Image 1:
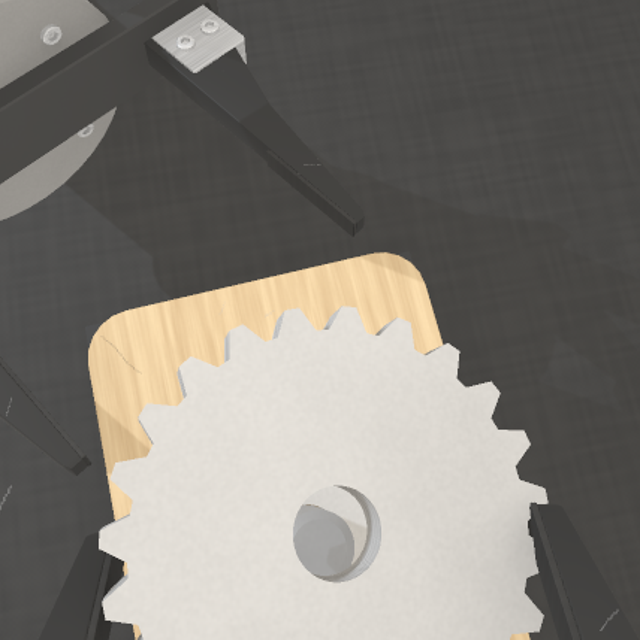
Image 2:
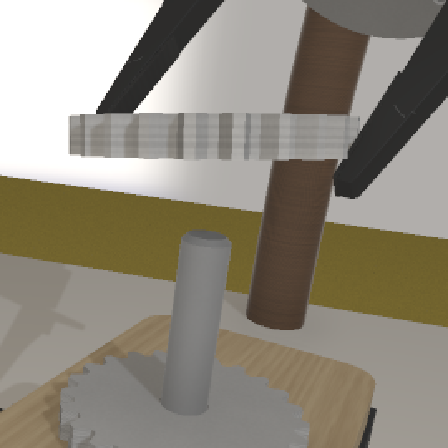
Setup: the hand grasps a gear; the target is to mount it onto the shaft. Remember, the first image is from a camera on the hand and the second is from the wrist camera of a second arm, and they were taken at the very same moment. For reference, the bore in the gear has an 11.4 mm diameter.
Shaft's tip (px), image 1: (319, 548)
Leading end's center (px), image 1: (325, 529)
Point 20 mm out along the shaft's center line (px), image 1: (327, 558)
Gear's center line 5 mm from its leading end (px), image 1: (333, 531)
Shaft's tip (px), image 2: (207, 234)
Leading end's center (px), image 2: (209, 155)
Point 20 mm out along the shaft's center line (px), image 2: (219, 142)
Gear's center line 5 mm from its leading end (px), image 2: (210, 130)
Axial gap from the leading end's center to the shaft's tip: 17.5 mm
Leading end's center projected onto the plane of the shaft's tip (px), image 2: (198, 236)
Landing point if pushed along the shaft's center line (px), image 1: (318, 524)
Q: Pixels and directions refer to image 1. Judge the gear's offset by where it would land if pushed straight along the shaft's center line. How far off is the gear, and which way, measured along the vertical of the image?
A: 3.4 mm toward the top
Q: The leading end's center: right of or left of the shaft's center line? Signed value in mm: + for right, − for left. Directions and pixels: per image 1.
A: -0.1
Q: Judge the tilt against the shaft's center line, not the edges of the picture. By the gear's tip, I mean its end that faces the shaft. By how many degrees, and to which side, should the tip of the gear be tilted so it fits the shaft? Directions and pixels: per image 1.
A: 7.9° to the right
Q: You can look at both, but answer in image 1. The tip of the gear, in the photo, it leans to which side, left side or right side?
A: left
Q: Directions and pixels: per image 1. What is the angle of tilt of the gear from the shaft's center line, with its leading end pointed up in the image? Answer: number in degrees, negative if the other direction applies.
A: 0.8
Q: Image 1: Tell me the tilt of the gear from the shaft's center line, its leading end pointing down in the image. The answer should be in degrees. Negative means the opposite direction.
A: -0.8
